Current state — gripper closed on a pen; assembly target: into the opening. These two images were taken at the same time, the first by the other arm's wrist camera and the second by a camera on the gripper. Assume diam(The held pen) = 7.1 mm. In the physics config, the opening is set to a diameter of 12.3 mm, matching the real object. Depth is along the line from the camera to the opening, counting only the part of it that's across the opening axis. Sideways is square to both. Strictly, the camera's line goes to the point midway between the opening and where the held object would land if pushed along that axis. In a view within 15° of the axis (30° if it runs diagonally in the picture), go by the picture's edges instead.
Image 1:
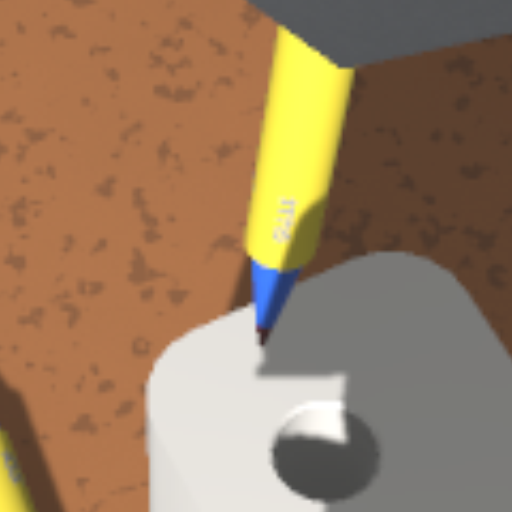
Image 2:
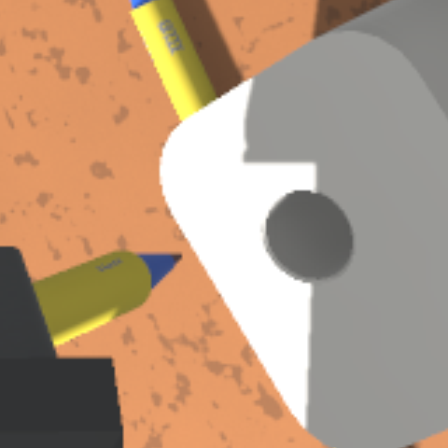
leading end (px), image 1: [261, 344]
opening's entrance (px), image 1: [326, 451]
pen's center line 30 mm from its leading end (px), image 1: [302, 124]
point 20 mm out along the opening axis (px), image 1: [344, 359]
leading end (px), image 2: [180, 256]
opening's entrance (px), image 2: [306, 235]
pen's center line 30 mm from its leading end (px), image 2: [61, 306]
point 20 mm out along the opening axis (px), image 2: [238, 286]
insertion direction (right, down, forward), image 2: [0.58, -0.21, 0.78]
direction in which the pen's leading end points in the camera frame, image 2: [0.54, -0.08, 0.84]
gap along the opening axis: 18.3 mm
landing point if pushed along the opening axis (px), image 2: [245, 213]
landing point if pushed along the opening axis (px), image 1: [252, 429]
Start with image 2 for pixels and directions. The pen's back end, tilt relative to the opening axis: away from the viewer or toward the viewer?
toward
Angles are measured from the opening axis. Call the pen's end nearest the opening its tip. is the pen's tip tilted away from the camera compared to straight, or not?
yes
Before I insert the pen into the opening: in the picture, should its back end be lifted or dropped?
Dropped
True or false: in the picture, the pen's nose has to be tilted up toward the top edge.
True
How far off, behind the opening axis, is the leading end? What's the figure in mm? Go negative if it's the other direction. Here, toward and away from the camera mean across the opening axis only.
5.7
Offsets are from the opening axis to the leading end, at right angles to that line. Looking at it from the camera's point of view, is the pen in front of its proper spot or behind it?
behind
